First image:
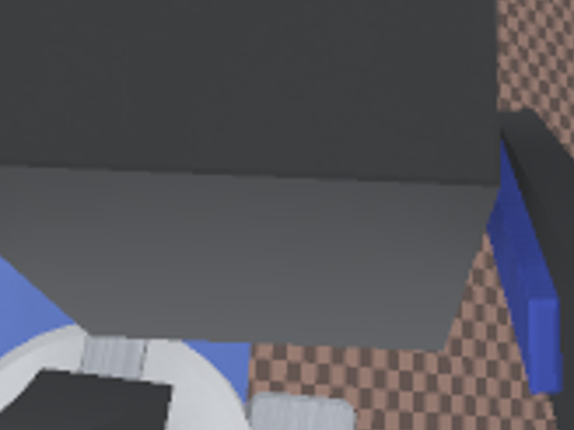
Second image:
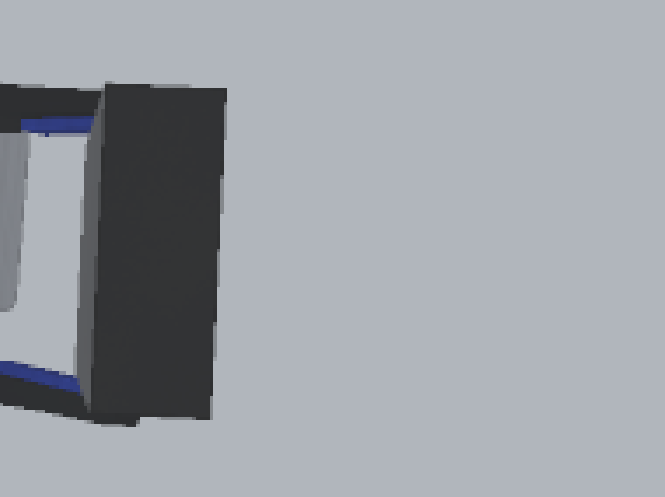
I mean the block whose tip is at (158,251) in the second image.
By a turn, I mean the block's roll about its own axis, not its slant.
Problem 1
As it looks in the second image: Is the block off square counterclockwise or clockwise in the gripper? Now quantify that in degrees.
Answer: counterclockwise, 5°
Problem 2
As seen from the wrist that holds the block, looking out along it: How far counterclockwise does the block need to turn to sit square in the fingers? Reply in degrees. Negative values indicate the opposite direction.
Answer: 5
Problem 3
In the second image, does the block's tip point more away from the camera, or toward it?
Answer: toward
